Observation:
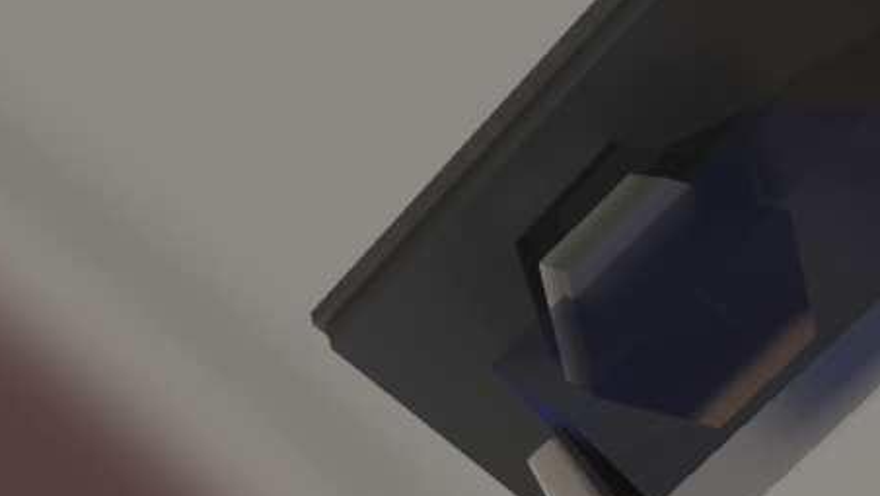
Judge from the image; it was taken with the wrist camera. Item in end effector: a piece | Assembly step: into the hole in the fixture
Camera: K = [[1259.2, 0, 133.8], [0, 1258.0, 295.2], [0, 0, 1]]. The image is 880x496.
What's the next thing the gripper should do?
Tilt the piece's rear end 5° left and 10° down in the image, pivoting on its leading end. Turn it 5° counterclockwise, as seen from its rear end. Shift the piece 2 mm right and 1 mm up in the image. Then slide it straight in.

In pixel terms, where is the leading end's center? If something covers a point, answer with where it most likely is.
(650, 291)

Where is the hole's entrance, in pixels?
(650, 263)

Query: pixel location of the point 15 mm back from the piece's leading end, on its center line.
(719, 313)

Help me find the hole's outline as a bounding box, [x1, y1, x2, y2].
[526, 146, 775, 375]

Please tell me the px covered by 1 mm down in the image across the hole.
8.7

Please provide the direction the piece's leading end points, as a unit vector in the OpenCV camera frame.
[-0.03, -0.14, 0.99]

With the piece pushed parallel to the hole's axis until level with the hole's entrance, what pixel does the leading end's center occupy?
(634, 276)

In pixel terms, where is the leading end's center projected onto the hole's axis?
(667, 278)
